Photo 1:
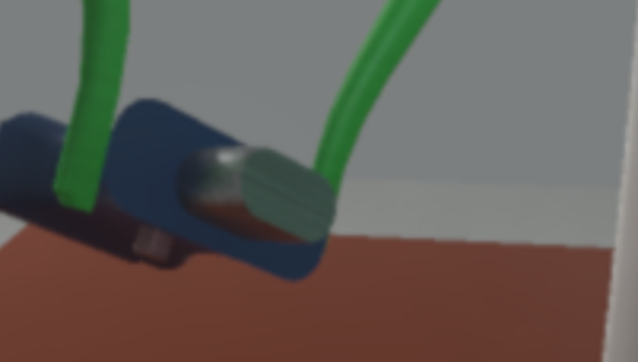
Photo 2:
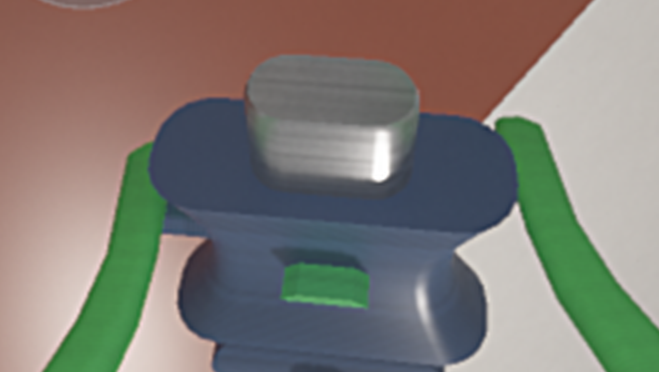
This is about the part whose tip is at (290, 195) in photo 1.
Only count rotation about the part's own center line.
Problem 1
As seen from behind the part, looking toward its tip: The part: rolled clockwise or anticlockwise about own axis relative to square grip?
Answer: anticlockwise
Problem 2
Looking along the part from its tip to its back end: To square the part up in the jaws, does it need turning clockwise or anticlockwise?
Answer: anticlockwise
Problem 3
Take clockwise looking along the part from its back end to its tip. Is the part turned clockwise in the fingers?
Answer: no
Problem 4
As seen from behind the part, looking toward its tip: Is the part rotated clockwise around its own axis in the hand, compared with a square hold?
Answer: no
